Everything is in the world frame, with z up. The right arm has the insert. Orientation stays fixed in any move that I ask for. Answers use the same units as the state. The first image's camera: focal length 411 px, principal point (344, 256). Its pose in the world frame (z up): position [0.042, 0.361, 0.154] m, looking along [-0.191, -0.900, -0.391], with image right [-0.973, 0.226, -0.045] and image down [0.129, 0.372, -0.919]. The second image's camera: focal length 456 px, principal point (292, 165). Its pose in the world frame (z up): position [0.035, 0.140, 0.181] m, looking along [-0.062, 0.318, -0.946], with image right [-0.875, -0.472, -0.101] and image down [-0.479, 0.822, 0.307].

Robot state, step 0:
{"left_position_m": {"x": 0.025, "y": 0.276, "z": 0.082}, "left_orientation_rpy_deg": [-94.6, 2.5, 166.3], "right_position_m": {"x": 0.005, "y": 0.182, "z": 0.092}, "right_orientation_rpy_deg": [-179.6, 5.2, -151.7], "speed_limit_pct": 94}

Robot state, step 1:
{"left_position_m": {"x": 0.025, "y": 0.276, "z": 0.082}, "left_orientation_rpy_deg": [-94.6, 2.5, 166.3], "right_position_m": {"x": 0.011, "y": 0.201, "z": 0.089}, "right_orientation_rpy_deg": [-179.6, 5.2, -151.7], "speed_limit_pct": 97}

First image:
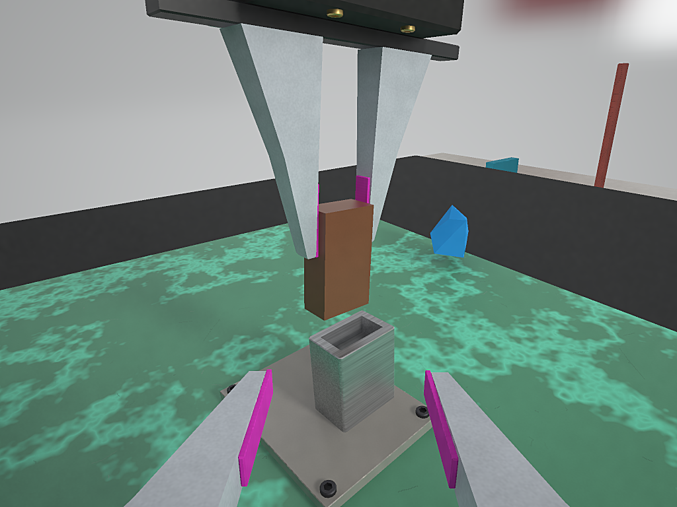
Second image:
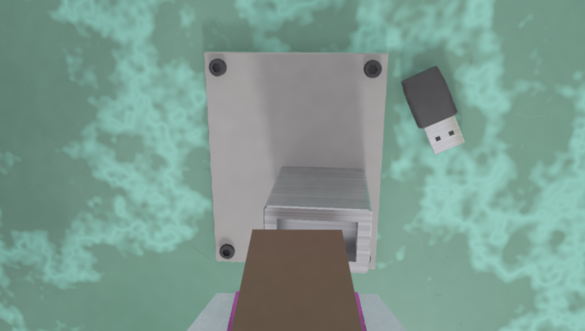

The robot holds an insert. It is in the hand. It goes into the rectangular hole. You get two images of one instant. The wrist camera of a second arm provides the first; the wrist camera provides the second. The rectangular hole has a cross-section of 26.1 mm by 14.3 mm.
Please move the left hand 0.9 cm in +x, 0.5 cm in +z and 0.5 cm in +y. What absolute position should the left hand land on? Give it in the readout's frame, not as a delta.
{"x": 0.034, "y": 0.281, "z": 0.087}
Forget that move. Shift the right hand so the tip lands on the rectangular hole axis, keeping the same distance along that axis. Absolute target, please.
{"x": 0.005, "y": 0.202, "z": 0.089}
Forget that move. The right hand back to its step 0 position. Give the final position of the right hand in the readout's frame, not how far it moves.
{"x": 0.005, "y": 0.182, "z": 0.092}
